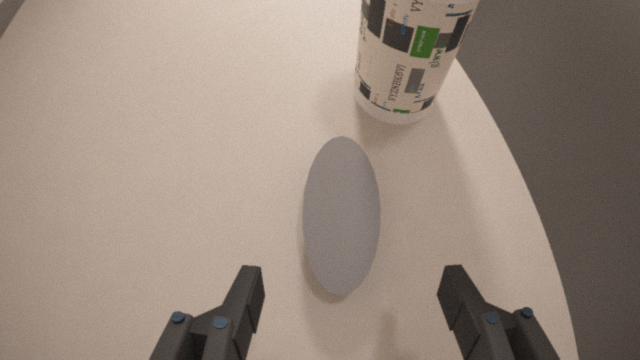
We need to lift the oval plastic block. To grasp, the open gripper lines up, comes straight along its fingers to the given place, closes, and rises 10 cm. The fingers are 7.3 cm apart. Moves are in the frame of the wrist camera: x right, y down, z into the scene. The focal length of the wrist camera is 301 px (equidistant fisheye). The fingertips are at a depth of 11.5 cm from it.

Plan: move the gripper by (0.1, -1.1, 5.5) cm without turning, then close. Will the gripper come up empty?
No.
